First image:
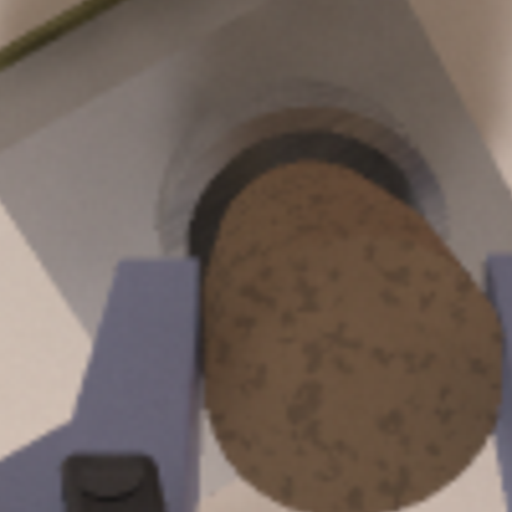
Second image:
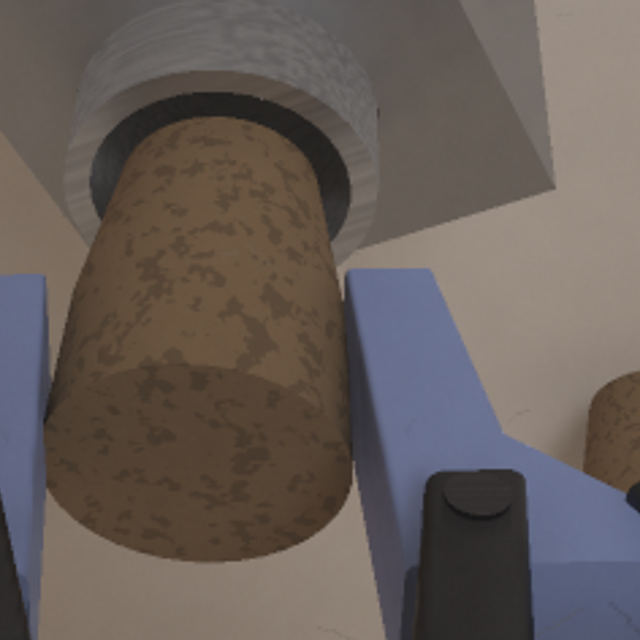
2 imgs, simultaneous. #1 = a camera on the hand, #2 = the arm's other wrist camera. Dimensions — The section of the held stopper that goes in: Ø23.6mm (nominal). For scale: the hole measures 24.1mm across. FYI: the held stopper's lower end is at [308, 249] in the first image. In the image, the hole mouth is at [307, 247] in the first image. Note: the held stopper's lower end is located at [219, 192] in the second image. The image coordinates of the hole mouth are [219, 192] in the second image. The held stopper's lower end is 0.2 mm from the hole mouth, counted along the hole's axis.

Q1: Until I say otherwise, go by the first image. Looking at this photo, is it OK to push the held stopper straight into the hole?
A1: Yes. It's lined up and straight, so push it straight in.
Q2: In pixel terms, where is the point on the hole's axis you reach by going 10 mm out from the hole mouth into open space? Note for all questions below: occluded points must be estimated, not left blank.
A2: [320, 283]
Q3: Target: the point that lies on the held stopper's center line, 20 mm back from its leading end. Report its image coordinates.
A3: [336, 325]
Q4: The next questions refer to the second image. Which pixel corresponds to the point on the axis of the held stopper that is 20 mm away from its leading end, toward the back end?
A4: [204, 354]
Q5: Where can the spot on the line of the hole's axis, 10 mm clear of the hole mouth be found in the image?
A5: [212, 269]
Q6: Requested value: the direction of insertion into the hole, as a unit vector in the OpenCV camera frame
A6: [0.08, -0.68, 0.73]
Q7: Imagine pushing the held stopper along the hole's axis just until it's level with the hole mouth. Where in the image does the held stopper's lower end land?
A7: [219, 190]
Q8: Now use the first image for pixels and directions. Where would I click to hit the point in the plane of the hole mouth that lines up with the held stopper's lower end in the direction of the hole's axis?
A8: [307, 249]
